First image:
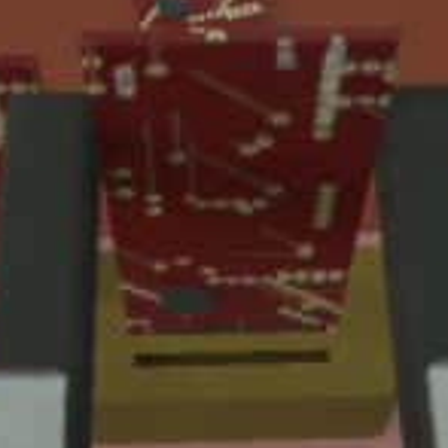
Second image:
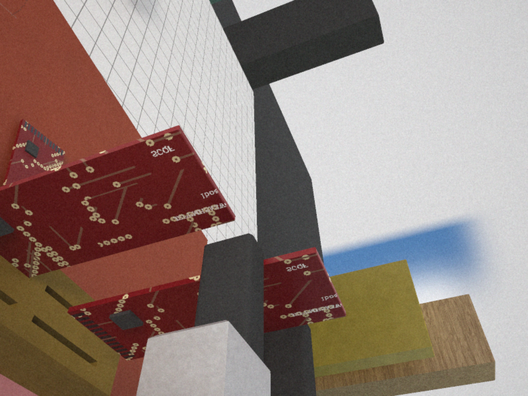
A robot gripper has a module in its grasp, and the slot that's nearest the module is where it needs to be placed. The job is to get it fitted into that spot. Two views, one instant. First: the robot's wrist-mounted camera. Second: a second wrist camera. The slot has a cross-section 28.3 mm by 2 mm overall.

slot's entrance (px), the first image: (232, 358)
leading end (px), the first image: (232, 328)
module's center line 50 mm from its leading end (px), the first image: (238, 137)
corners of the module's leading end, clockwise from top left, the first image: (129, 325), (335, 321), (335, 332), (129, 336)
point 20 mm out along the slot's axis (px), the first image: (233, 302)
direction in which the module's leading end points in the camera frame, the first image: [-0.02, 0.52, 0.85]
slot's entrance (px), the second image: (67, 343)
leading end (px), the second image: (99, 335)
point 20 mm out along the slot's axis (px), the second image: (126, 329)
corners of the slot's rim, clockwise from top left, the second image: (34, 314), (97, 361), (96, 367), (31, 321)
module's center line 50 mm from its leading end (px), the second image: (265, 299)
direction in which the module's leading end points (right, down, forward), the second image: [-0.93, 0.26, 0.25]
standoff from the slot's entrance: 11.1 mm
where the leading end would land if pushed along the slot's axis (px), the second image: (67, 343)
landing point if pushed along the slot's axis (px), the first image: (232, 358)
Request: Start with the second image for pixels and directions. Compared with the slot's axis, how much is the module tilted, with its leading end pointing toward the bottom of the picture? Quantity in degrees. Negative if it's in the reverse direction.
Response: 0
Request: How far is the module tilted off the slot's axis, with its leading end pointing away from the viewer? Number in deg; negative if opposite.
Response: 0
